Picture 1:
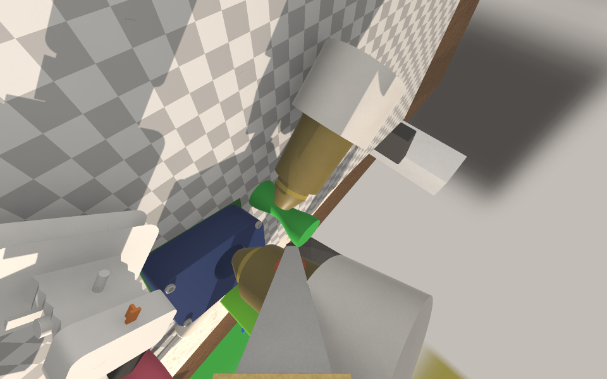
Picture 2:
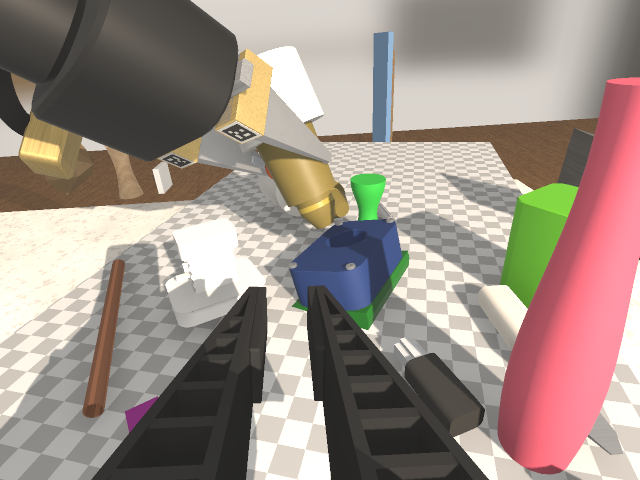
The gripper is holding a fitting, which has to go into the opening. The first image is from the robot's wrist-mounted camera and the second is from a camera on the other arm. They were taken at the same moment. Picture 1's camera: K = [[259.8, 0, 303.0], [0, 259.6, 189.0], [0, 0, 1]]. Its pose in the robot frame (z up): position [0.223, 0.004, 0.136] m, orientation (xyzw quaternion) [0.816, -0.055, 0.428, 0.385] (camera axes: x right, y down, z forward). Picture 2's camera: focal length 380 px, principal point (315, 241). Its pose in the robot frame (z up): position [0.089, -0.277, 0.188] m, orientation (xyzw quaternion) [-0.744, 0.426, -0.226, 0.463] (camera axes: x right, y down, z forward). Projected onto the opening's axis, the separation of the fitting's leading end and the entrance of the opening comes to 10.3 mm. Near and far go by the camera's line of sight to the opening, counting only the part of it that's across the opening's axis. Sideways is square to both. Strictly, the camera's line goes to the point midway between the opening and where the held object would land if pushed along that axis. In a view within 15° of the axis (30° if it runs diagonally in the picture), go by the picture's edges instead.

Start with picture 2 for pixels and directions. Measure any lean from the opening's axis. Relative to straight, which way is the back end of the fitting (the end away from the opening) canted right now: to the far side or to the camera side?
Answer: Far side

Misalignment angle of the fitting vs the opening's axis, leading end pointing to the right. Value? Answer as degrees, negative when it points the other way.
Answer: +10

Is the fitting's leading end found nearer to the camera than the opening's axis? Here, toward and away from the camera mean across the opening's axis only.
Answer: No

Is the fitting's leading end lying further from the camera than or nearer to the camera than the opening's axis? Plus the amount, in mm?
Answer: 7.4 mm further

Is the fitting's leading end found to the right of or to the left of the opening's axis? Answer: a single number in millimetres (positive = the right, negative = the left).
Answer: -11.4

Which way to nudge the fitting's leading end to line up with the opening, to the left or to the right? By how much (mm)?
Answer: 11.4 mm right
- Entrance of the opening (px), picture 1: (232, 262)
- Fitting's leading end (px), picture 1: (239, 257)
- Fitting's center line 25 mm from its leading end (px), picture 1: (265, 274)
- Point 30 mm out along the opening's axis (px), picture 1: (262, 287)
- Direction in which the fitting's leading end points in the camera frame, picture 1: [-0.76, -0.24, 0.60]
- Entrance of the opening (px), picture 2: (346, 237)
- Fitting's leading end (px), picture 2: (325, 224)
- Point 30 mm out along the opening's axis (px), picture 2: (335, 196)
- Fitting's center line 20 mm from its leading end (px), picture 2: (313, 198)
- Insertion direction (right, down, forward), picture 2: [0.26, 0.90, 0.35]
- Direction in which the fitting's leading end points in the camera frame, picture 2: [0.42, 0.88, 0.23]
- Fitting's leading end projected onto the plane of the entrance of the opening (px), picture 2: (329, 238)
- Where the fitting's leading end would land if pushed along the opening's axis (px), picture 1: (229, 249)
